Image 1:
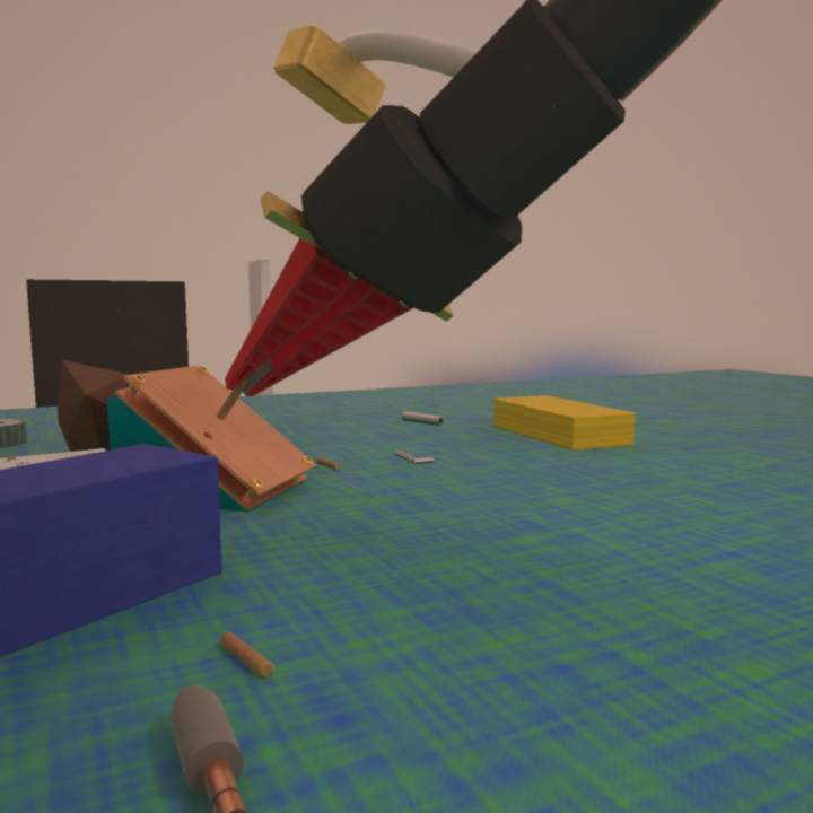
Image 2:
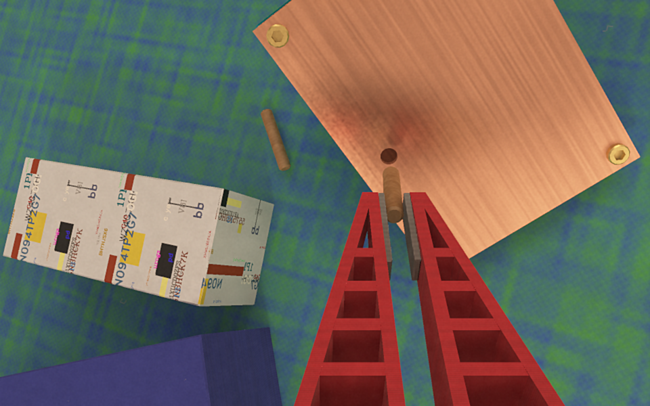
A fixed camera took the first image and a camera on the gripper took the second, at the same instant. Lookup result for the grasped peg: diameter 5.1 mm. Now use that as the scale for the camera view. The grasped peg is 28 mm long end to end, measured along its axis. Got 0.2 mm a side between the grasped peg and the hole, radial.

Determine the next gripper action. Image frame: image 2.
Swing the grasped peg's rear end 4° right and 3° closer to the camera, pivoting on its tip. Shift the grasped peg 0.7 mm right and 0.7 mm closer to the camera. Then push it straight in.
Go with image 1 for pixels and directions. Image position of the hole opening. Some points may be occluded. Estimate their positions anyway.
(208, 435)
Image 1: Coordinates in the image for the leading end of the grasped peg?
(220, 417)
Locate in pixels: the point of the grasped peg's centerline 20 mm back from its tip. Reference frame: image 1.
(237, 391)
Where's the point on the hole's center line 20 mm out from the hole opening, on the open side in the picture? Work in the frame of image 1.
(225, 408)
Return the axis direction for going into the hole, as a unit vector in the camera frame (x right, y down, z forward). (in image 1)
[-0.58, 0.76, 0.29]
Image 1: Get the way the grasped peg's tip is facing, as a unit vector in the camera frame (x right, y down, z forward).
[-0.57, 0.73, 0.37]
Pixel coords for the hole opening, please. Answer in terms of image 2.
(388, 156)
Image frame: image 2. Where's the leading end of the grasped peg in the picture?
(390, 173)
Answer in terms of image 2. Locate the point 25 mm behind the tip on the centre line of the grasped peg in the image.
(393, 211)
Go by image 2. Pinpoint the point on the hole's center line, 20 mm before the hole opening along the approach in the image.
(394, 177)
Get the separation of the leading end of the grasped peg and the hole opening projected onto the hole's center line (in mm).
13.8 mm
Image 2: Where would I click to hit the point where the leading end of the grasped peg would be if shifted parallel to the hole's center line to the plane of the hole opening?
(387, 158)
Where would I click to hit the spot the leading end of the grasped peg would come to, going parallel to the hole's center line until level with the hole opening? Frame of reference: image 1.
(207, 436)
